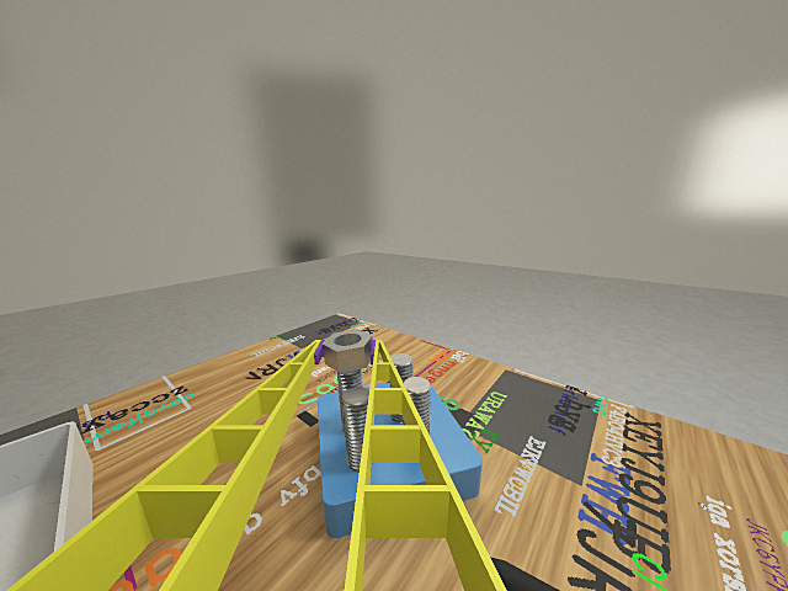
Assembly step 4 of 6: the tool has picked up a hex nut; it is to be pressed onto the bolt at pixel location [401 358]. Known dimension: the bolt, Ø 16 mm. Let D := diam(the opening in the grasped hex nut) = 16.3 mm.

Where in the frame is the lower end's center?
[350, 360]

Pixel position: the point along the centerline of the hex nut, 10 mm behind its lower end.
[348, 344]

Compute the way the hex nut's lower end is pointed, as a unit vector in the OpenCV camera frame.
[0.07, 0.95, 0.31]

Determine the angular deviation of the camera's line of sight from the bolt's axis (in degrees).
60.9 degrees

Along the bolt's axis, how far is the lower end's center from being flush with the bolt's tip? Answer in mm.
7.4 mm

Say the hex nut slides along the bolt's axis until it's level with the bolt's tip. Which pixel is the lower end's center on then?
[350, 370]

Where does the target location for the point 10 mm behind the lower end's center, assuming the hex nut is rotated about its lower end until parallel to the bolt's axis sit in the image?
[349, 344]

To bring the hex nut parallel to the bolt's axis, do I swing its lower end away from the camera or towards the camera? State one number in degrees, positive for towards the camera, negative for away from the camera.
0.1

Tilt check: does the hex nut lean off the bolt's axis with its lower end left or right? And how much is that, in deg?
Right, 2.7 degrees

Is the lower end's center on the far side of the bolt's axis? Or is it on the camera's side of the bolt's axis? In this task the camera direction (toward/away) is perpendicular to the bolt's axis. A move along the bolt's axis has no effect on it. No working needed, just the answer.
Camera's side

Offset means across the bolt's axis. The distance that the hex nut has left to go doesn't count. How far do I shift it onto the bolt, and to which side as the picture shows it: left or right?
31.6 mm to the right

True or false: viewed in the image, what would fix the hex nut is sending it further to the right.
True
